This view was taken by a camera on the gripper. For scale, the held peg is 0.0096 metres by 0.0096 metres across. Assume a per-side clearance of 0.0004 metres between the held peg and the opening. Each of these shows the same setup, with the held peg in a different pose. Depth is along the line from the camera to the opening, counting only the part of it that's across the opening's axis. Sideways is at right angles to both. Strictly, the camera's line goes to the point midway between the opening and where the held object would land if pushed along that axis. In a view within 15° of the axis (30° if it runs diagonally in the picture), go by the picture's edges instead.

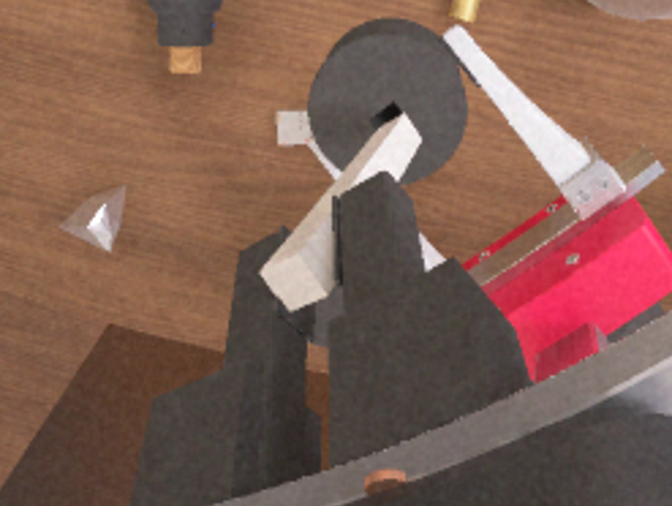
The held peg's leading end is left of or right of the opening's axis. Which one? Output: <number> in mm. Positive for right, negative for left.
3
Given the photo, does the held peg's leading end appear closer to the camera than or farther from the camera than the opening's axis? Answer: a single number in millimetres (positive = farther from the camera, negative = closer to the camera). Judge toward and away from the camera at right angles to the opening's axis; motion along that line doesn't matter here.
-1
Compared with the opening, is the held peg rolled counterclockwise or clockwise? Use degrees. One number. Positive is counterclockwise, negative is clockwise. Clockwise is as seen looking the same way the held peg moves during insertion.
-5

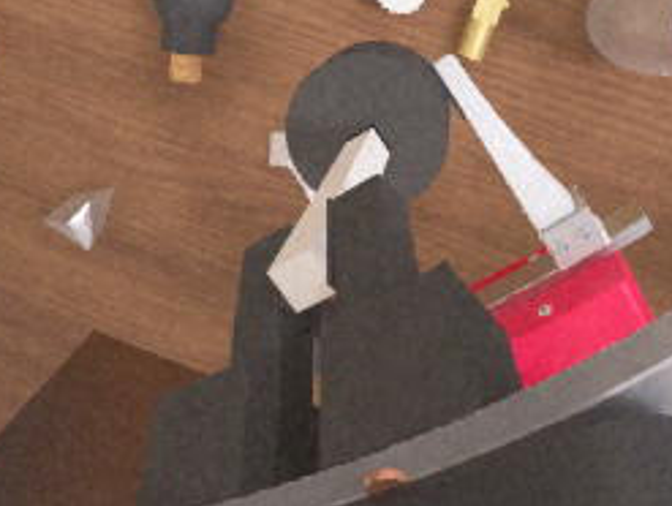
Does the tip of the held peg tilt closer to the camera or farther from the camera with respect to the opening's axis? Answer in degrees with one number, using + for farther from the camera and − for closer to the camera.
0
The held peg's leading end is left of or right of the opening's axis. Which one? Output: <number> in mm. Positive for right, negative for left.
0
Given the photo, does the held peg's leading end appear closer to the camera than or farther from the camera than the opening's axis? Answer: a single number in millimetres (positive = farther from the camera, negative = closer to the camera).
0
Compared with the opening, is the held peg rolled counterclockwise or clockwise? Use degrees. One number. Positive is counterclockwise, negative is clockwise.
0

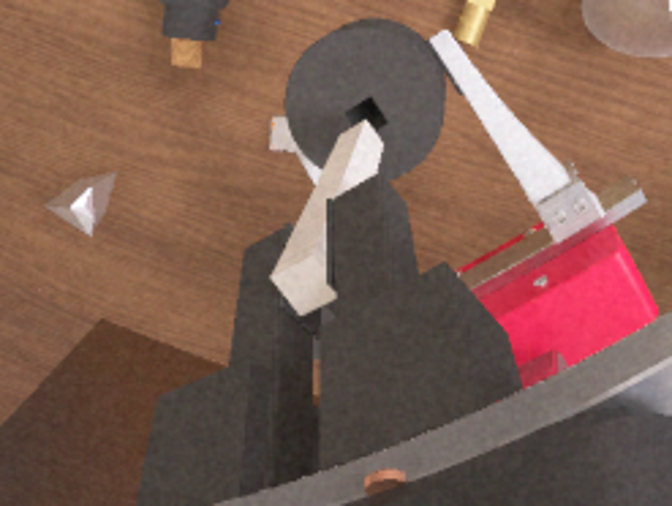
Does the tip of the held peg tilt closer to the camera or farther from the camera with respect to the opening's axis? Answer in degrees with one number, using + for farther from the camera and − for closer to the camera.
-1
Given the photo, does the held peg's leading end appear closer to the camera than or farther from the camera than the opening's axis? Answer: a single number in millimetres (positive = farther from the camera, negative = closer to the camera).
4
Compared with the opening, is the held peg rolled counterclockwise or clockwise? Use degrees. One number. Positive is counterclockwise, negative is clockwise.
0

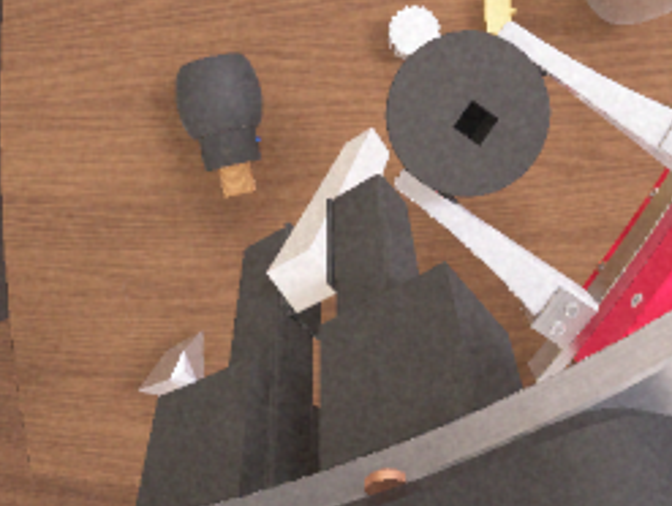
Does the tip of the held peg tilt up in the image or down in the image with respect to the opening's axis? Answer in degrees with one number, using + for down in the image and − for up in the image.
-10
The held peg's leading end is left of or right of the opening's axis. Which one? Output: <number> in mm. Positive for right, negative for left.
-33
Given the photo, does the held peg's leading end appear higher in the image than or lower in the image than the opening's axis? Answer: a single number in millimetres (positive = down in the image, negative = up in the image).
8
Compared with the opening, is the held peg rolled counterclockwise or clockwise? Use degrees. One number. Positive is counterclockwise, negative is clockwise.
-22

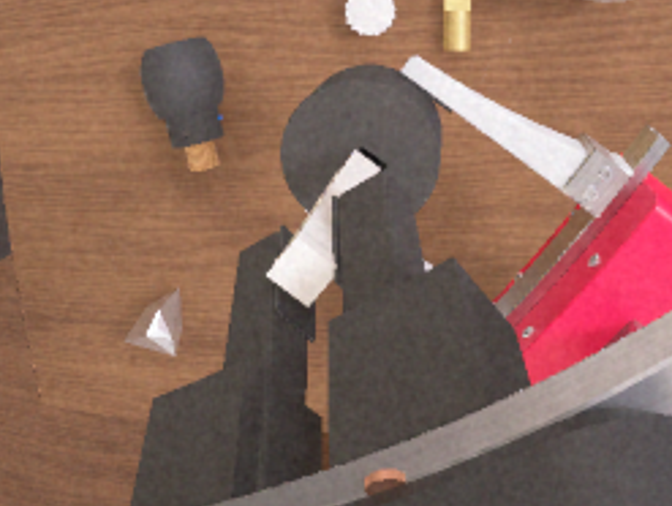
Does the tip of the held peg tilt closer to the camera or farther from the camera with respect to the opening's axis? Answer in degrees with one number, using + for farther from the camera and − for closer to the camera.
6
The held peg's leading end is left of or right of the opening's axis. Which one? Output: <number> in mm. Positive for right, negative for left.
-2
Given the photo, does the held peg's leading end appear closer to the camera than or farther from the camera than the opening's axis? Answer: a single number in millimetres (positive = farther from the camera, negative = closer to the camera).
0
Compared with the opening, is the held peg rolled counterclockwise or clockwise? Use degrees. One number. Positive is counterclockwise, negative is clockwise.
-2

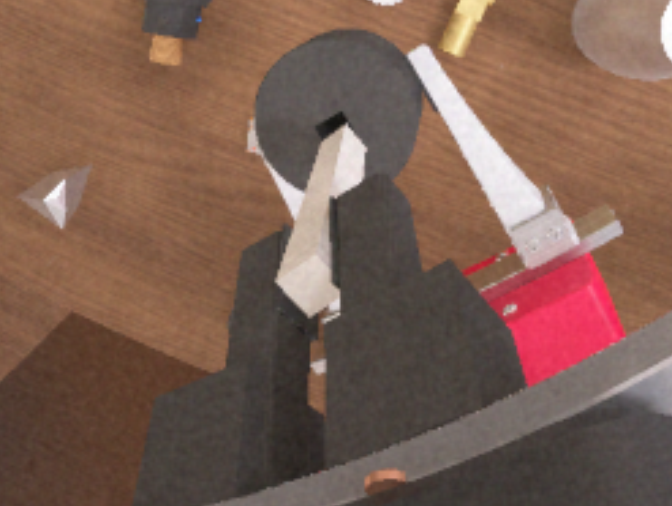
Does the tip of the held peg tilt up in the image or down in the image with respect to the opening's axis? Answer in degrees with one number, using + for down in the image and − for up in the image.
-1
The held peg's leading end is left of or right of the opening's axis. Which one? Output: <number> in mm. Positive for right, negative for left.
2
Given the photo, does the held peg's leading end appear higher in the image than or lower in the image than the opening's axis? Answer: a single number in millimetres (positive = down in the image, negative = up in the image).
3
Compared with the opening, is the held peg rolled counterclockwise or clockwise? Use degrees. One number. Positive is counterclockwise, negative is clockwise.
8

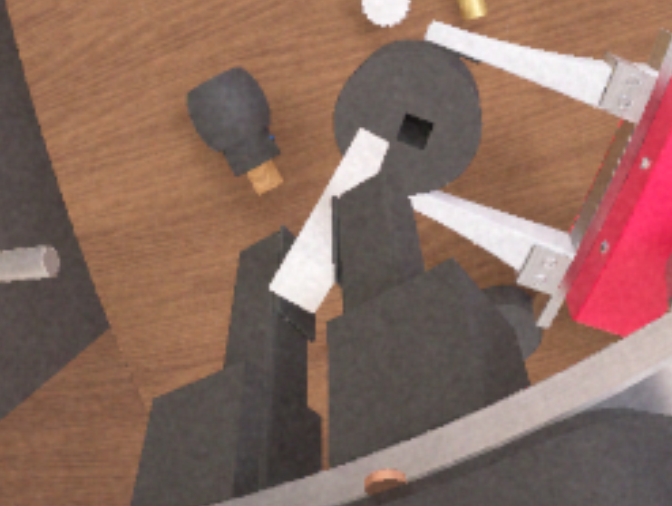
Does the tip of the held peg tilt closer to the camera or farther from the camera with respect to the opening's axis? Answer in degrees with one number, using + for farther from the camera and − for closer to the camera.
1
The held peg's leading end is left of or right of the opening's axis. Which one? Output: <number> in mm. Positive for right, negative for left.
-12
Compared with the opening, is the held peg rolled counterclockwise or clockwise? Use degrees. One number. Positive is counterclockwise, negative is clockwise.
-8

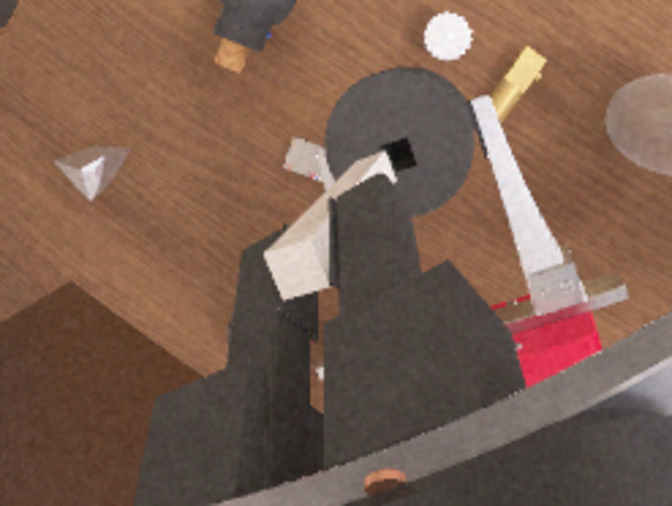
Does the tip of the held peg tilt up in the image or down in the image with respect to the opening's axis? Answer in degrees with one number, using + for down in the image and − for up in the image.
-1
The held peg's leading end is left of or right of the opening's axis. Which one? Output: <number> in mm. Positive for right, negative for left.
-4
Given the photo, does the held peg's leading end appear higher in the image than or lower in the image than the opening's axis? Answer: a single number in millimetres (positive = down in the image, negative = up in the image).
1
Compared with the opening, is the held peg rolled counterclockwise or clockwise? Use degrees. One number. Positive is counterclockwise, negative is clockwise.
3
